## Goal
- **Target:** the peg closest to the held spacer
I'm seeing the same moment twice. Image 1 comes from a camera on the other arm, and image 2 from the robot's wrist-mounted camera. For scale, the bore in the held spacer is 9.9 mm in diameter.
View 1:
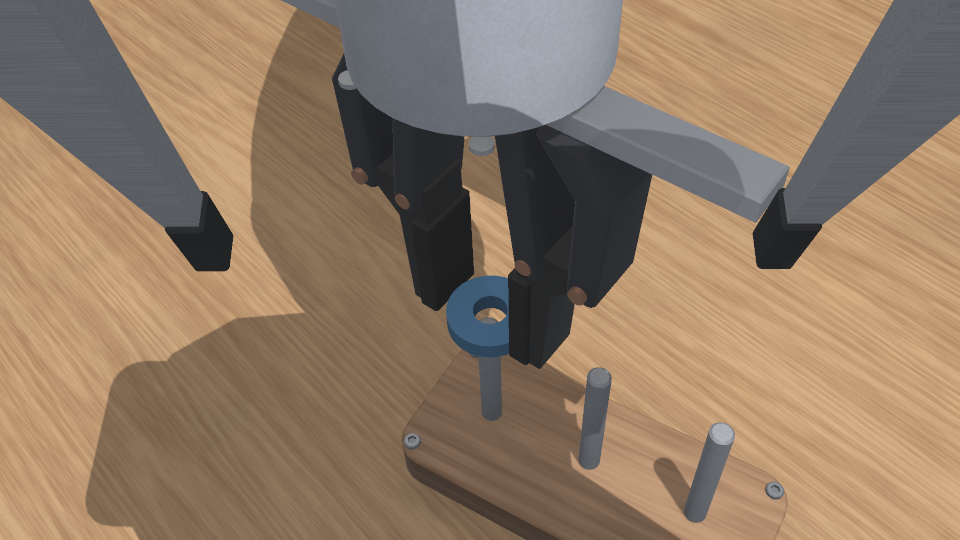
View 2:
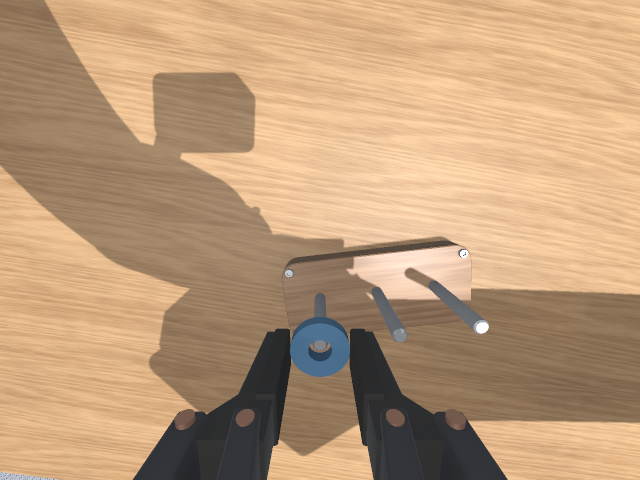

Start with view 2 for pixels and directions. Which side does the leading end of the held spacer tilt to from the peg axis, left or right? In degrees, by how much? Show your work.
Leading end at [320, 342]
10 mm back along its center line: [320, 357]
If it were straight, that would be at [320, 357]
The difference has a component of 0.0 px right
At about 2.48 px/mm, that's 0.0 / 2.48 = 0.0 mm
Its back end leans asin(0.0 / 10) = 0° that way
So: 0°
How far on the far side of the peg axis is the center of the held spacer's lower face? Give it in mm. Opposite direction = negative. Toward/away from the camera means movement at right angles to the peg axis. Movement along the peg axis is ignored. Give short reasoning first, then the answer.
View 2: leading end at [320, 342], peg at [320, 345]
View 1: leading end at [490, 321], peg at [488, 325]
Let g be the gap along the axis, d the offset away from view 2's camera, and s the offset to the right in view 2
s ≈ 0.0 mm
In view 2 it looks -1.0 mm out along the axis: 0.56 g + 0.83 d = -1.0
In view 1 it looks 1.0 mm out along the axis: 0.59 g - 0.63 d - 0.51 s = 1.0
Solving: g = 0.2 mm, d = -1.4 mm
So: -1.4
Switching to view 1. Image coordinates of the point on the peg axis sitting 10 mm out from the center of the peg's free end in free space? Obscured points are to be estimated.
[487, 304]
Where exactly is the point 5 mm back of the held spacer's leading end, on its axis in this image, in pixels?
[490, 311]
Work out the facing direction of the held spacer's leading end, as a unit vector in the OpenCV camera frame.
[0.03, 0.63, 0.77]
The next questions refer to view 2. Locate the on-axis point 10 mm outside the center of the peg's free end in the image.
[320, 360]
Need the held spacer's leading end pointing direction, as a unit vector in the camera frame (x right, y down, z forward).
[0.00, -0.21, 0.98]
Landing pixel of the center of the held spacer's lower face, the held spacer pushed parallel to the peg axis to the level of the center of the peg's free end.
[320, 342]
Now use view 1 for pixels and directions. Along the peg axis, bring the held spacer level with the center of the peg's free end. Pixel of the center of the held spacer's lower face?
[490, 322]
